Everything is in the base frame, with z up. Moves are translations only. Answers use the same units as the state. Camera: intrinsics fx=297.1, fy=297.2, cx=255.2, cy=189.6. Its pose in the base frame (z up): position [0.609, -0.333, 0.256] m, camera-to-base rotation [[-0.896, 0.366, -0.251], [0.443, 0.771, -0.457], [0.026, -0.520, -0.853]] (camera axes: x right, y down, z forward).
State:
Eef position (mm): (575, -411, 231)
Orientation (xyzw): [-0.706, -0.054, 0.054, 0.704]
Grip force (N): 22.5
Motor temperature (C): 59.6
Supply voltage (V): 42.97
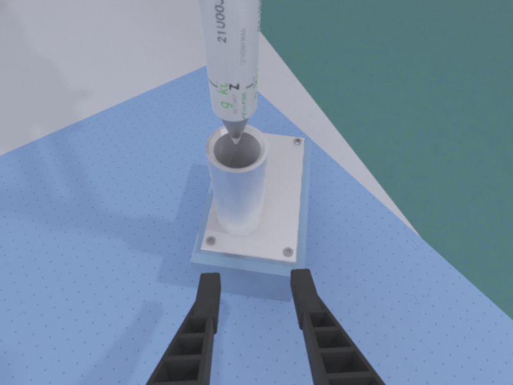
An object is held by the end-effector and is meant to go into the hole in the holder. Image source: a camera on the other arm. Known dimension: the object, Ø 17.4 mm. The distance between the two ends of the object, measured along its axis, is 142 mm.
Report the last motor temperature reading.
59.6 C
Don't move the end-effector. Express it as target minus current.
(0, 0, 0)
